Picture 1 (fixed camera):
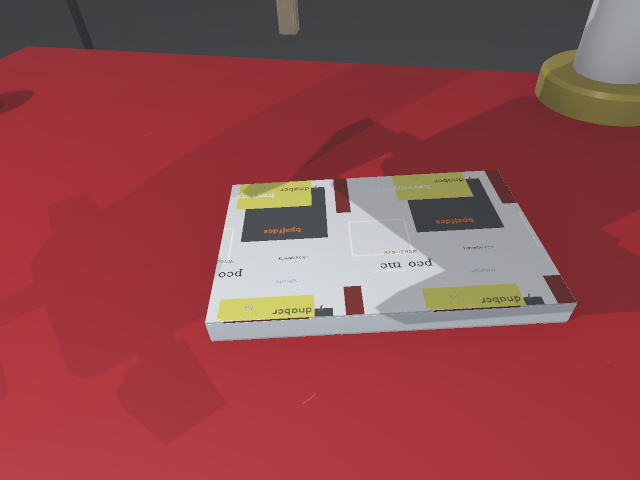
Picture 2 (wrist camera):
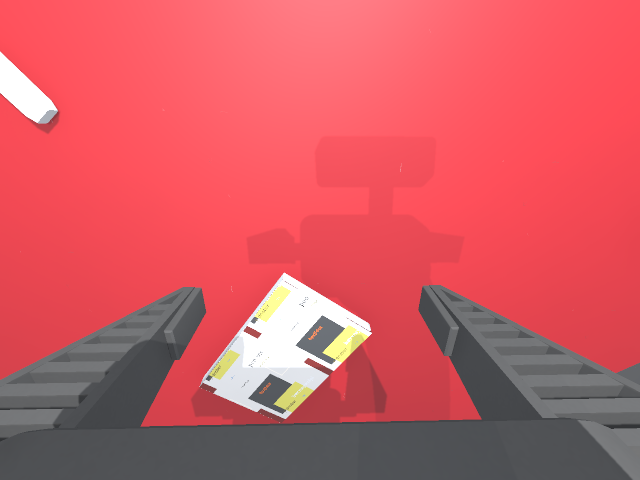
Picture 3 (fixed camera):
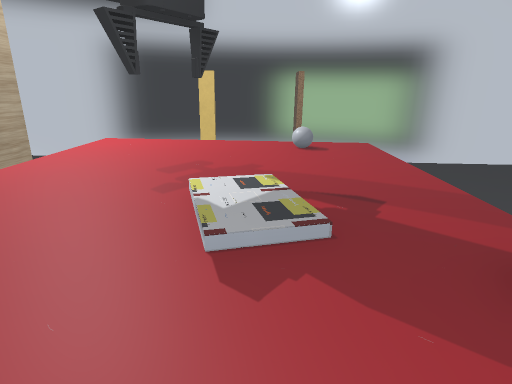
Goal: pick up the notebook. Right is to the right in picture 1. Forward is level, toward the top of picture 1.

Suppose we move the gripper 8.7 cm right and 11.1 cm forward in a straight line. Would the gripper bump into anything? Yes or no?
No
